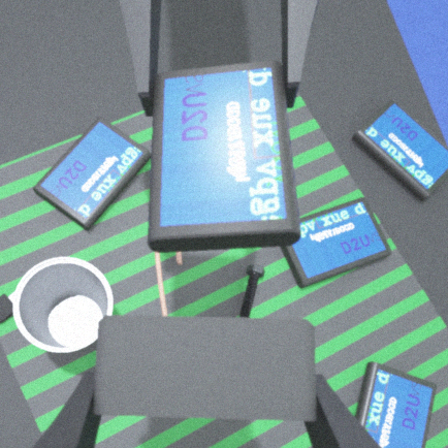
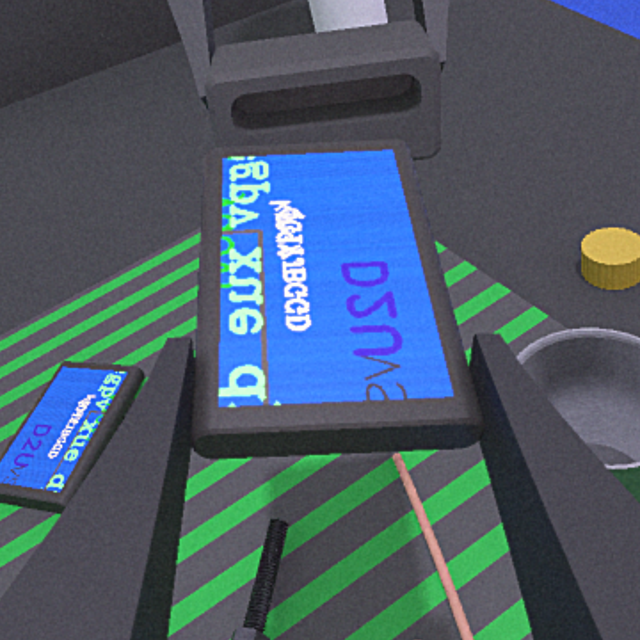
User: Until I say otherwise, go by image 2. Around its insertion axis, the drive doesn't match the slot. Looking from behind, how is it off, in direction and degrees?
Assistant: Clockwise by 6°
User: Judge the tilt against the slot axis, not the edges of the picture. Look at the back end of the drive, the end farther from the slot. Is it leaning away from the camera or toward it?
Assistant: Away
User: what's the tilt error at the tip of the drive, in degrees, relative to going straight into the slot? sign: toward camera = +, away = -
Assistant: +15°
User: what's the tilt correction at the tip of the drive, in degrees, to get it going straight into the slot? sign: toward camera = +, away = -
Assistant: -15°
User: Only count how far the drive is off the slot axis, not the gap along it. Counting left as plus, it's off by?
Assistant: 6.6 mm
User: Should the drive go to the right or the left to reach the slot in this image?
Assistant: The right
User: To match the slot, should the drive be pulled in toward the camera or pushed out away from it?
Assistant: Pulled in
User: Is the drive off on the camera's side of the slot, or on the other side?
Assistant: the other side
